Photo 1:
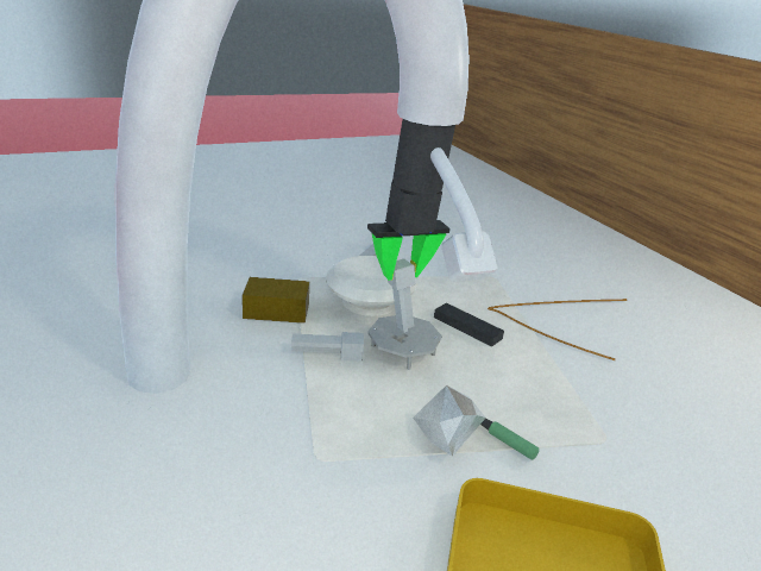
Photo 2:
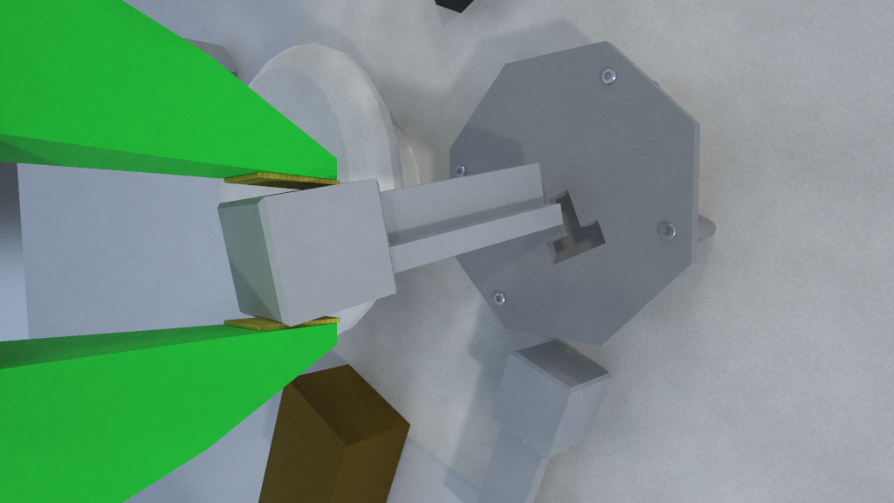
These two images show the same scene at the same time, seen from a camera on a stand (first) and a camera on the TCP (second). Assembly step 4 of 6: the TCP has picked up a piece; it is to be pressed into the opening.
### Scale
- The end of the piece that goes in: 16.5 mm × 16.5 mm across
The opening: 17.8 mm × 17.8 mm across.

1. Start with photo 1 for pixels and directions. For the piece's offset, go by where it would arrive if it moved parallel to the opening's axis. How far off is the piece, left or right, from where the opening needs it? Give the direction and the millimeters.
4.9 mm right
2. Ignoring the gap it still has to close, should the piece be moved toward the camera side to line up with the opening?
Yes
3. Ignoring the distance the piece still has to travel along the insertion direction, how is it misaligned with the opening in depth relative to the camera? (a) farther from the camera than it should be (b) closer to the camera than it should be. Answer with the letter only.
a
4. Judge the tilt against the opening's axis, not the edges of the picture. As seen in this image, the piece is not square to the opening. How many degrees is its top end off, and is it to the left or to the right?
12 degrees, to the left
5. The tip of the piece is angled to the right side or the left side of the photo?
It is angled to the right side.
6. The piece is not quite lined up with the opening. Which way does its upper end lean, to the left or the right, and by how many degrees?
To the left, 12°
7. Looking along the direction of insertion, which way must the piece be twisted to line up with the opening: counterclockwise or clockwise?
counterclockwise
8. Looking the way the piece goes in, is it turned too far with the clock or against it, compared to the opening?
With it
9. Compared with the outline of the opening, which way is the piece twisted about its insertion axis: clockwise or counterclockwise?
It's twisted clockwise.
